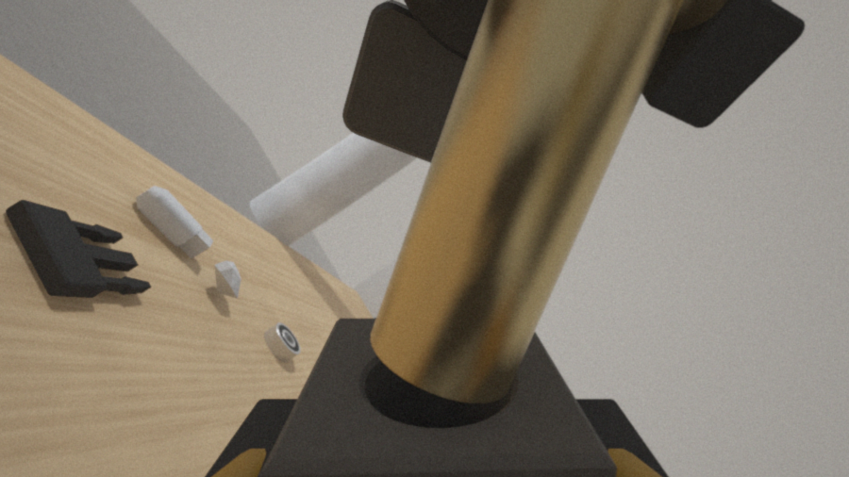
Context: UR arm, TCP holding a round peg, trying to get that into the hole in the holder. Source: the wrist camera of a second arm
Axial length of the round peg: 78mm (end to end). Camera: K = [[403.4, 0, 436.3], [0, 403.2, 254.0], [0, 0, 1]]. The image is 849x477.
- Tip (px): (440, 355)
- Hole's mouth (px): (438, 375)
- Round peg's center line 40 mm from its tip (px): (550, 78)
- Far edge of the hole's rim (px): (438, 341)
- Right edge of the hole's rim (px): (512, 375)
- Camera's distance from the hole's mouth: 6.5 cm
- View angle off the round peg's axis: 65°
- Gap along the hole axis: 4.8 mm
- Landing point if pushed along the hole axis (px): (440, 384)
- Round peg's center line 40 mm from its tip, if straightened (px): (441, 55)

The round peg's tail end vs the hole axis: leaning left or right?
Right

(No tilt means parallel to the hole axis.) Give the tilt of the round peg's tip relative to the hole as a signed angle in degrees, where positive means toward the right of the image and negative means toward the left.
-20°

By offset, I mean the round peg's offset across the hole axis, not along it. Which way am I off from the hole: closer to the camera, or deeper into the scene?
Closer to the camera.

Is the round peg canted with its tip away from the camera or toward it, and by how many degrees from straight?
Tip toward the camera, 2°

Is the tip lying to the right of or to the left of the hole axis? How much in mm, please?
Right, 0.3 mm
